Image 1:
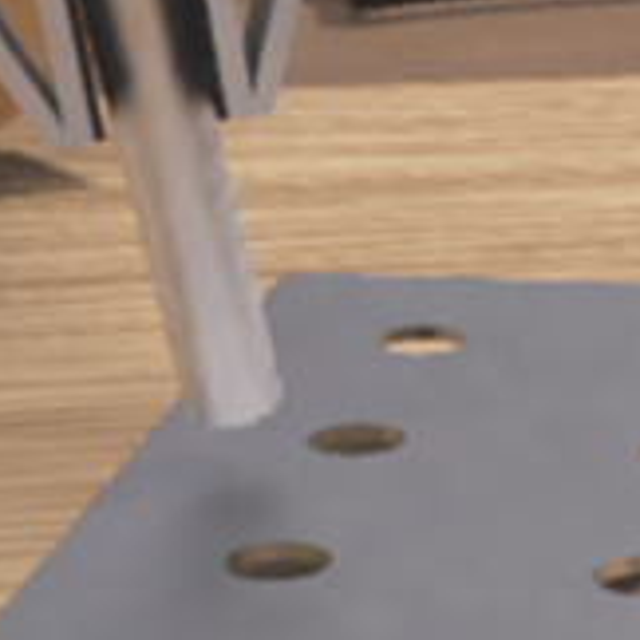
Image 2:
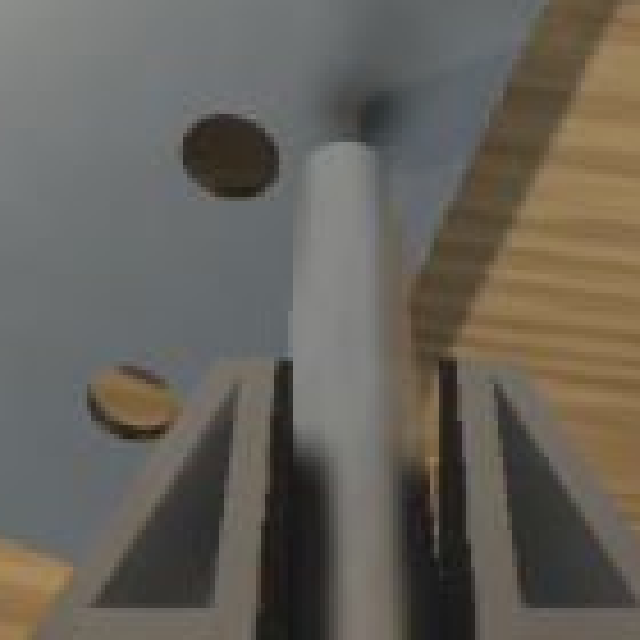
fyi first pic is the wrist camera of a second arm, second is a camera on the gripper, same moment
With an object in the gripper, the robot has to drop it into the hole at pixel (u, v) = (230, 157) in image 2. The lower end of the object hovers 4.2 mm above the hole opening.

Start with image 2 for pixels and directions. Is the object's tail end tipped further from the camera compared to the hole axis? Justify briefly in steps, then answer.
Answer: Tip at (343, 184)
30 mm back along its center line: (359, 491)
If it were straight, that would be at (278, 545)
The difference has a component of 62.9 px nearer to the camera
At about 12.69 px/mm, that's 62.9 / 12.69 = 5.0 mm
Its tail end leans asin(5.0 / 30) = 10° that way, so its tip points further from the camera
=> no
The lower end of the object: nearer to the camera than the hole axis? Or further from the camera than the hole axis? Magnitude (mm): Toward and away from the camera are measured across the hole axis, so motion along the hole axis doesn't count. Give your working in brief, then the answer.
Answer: Image 2: tip at (343, 184), hole at (230, 157)
Image 1: tip at (236, 409), hole at (356, 439)
Let g be the gap along the axis, d the offset away from image 2's camera, and s the offset to the right in image 2
s ≈ 9.8 mm
In image 2 it looks -0.6 mm out along the axis: 0.67 g + 0.75 d - 0.04 s = -0.6
In image 1 it looks 3.0 mm out along the axis: 0.95 g + 0.32 d + 0.03 s = 3.0
Solving: g = 4.2 mm, d = -4.0 mm
=> nearer, 4.0 mm
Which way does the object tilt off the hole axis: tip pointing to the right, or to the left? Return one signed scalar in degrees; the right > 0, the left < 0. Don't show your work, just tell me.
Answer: -7
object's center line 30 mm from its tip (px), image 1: (154, 84)
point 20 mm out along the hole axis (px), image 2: (171, 354)
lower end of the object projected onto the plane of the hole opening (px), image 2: (350, 148)
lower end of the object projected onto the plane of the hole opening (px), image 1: (239, 455)
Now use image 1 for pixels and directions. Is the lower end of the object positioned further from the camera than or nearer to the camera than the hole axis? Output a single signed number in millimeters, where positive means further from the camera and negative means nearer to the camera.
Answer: -2.8
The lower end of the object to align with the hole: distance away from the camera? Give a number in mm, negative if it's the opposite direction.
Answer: 2.8
